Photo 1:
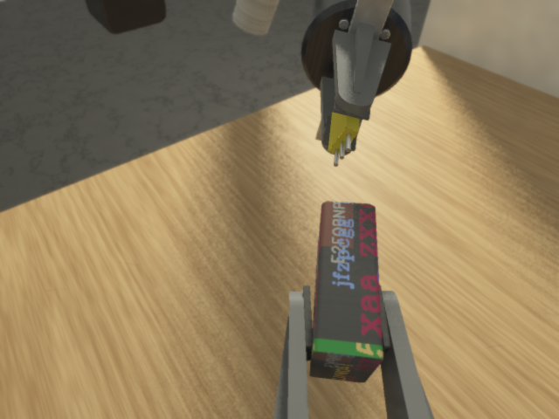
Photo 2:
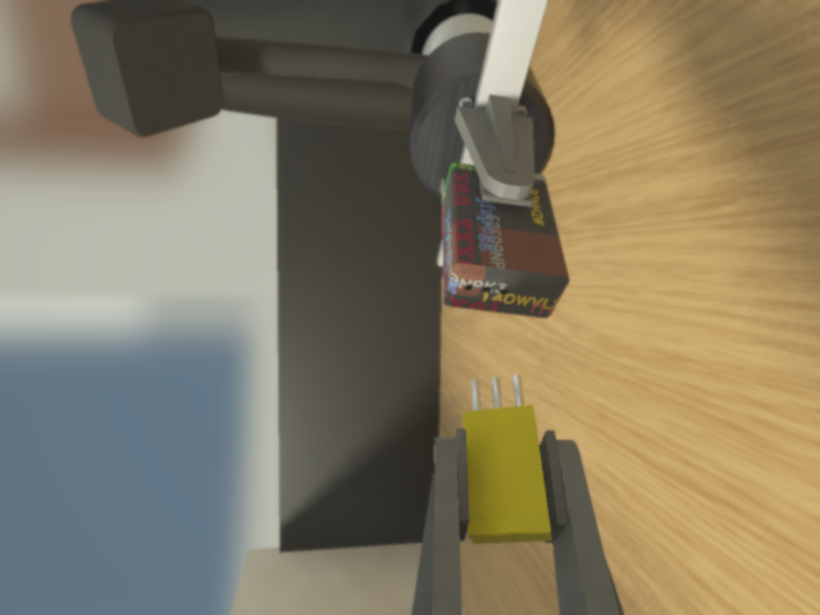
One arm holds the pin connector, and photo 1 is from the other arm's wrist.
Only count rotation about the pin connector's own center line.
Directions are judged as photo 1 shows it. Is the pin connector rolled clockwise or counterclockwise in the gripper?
clockwise
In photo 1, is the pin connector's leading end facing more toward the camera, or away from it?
toward
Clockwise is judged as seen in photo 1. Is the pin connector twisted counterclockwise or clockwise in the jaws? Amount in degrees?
clockwise, 13°
